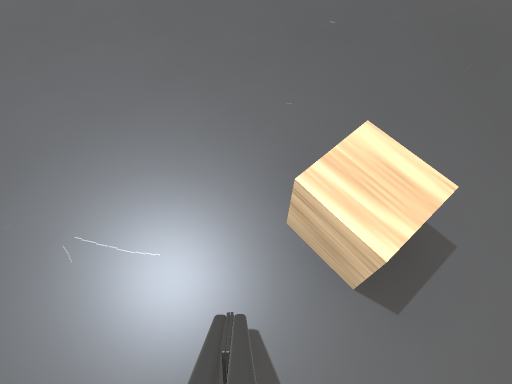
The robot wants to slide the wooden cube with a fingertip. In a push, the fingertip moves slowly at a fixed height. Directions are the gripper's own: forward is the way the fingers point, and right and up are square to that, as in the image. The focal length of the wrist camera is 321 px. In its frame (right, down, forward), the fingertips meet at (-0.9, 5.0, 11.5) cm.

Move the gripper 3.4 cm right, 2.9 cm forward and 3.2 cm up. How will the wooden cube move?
It slides, and turns clockwise by about 20° (seen from above).

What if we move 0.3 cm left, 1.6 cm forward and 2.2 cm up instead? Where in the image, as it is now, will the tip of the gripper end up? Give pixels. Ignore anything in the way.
(224, 255)

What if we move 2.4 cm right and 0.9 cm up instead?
(298, 308)
